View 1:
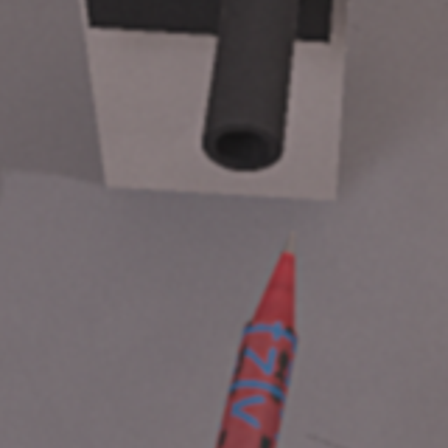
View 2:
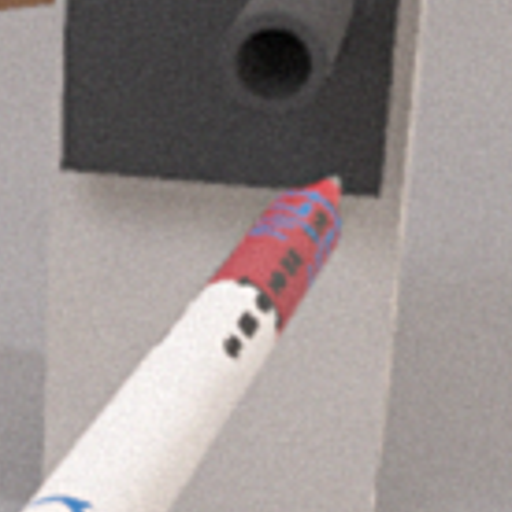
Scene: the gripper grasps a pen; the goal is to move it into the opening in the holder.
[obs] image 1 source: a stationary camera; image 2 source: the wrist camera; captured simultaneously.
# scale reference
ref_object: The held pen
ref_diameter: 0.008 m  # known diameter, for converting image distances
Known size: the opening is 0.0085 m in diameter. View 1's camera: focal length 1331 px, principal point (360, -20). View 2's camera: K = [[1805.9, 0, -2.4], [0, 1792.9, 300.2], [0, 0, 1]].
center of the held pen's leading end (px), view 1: (293, 232)
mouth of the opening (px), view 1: (242, 148)
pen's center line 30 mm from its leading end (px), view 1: (252, 416)
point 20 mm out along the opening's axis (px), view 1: (227, 263)
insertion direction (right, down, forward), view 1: [0.04, -0.70, 0.71]
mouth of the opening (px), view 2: (273, 64)
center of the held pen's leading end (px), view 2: (335, 180)
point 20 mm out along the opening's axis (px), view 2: (251, 107)
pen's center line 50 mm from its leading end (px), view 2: (223, 337)
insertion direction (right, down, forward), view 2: [0.25, -0.34, 0.91]
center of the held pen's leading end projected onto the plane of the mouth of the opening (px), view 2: (340, 163)
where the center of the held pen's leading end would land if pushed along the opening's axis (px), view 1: (296, 195)

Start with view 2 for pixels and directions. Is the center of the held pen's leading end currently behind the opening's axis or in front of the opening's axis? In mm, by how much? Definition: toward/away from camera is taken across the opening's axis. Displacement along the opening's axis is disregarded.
behind, 8.2 mm

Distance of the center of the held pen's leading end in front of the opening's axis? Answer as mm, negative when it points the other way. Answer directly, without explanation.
-8.2

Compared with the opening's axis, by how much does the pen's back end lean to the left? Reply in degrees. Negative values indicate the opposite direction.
6

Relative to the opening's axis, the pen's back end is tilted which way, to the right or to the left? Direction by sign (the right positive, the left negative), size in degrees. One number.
-6

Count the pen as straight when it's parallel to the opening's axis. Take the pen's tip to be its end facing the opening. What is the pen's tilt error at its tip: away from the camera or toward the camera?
The tip is off by 2° toward the camera.

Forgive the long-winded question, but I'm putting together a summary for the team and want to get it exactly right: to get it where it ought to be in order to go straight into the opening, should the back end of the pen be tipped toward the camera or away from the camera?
Toward
